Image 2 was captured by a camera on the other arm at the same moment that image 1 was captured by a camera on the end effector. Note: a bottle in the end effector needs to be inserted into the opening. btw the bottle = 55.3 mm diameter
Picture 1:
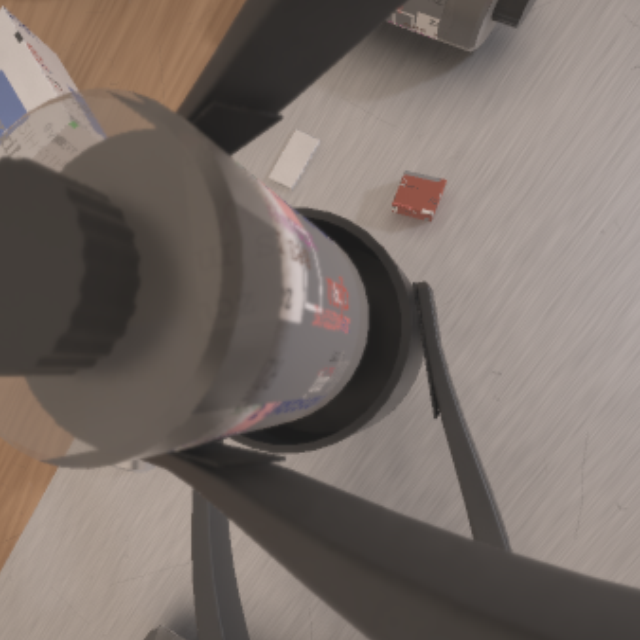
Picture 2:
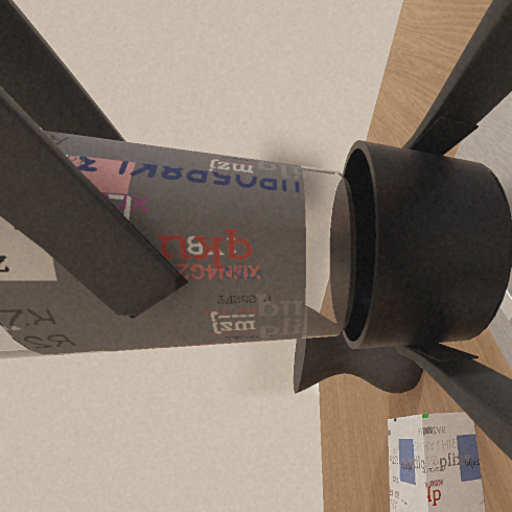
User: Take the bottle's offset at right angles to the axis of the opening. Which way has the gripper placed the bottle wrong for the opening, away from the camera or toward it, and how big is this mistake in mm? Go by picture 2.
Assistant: Away from the camera, 2.1 mm.

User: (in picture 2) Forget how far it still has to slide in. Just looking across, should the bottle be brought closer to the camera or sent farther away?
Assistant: closer

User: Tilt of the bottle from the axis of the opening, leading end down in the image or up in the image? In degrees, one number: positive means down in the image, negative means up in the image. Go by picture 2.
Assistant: -1

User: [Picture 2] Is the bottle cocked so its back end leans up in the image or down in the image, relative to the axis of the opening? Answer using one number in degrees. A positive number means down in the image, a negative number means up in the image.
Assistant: 1
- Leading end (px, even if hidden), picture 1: [266, 324]
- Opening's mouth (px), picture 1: [279, 331]
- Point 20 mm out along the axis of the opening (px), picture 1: [255, 326]
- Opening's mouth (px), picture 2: [350, 248]
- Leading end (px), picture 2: [340, 255]
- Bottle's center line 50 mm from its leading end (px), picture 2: [162, 249]
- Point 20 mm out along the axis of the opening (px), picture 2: [287, 244]
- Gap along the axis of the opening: 3.1 mm
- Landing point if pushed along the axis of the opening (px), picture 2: [348, 255]
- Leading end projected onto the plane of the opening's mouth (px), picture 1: [270, 325]

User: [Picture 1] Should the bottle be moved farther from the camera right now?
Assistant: No
